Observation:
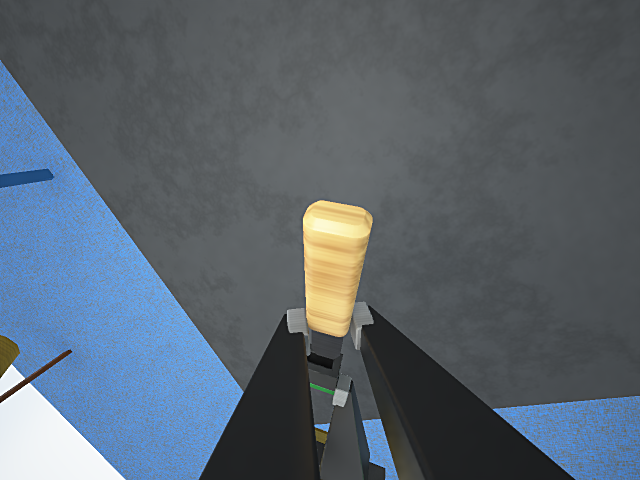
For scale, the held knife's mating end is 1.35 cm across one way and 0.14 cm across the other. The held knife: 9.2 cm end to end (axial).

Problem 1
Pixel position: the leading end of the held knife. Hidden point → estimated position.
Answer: (325, 356)

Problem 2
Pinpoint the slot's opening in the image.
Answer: (316, 358)

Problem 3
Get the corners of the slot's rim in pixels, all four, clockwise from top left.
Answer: (302, 348), (334, 359), (331, 368), (299, 358)

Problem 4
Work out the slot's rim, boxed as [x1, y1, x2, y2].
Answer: [299, 348, 334, 368]

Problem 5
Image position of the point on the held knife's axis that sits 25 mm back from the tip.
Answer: (327, 334)

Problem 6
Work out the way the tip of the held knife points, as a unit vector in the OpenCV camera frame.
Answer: [0.00, 0.68, 0.74]

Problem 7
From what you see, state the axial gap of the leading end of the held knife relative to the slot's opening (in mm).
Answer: 9.5

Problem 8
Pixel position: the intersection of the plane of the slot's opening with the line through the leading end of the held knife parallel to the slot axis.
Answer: (324, 363)

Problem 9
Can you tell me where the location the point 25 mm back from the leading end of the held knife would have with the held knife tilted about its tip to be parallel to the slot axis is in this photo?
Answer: (327, 334)

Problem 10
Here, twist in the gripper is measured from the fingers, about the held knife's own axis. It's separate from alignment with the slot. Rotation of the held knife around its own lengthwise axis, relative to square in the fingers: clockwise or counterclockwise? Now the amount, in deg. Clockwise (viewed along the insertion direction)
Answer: 23° clockwise

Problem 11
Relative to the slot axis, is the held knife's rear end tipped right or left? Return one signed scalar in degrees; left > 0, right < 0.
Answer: 0

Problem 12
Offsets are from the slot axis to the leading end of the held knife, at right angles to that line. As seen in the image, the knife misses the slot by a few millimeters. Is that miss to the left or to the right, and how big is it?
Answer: To the right, 4.1 mm

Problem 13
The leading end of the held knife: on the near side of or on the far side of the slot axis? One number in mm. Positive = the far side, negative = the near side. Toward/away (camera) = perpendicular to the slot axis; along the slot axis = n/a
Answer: -2.0

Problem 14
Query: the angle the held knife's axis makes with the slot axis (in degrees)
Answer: 0
